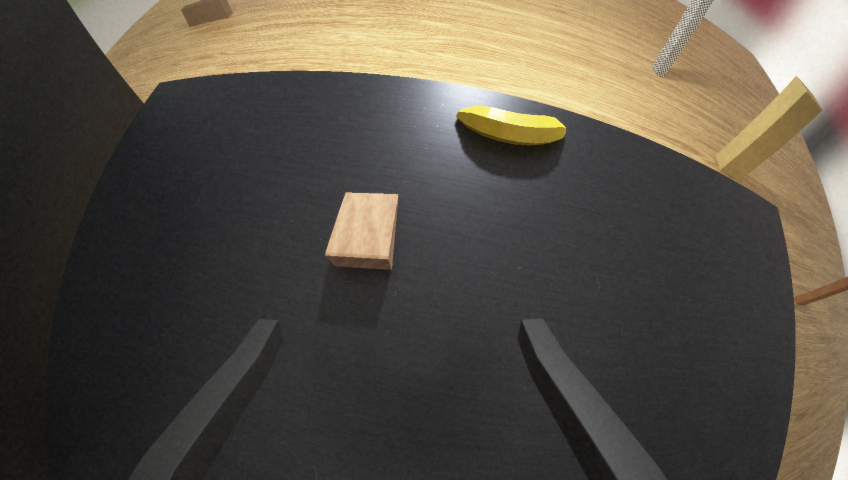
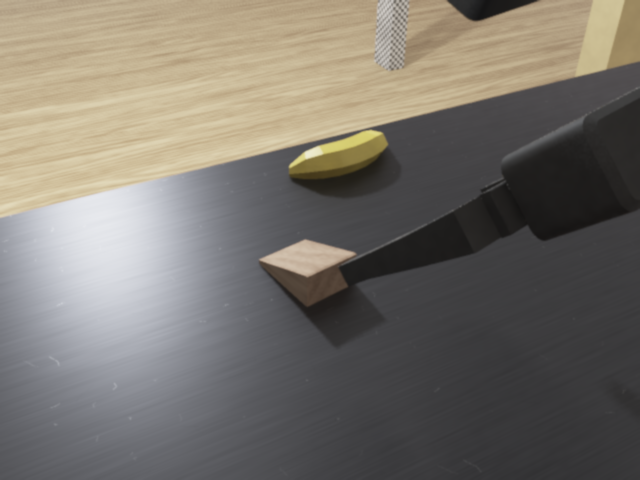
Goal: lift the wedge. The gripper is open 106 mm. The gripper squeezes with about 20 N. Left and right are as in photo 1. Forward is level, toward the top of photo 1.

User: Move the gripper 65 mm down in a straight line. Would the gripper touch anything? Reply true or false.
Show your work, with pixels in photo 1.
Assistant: Path of the gripper's tip: [396, 334] to [404, 339]
Height above the table: 63 mm to -3 mm
After 59 mm, a finger hits the table at [322, 343].
Answer: true
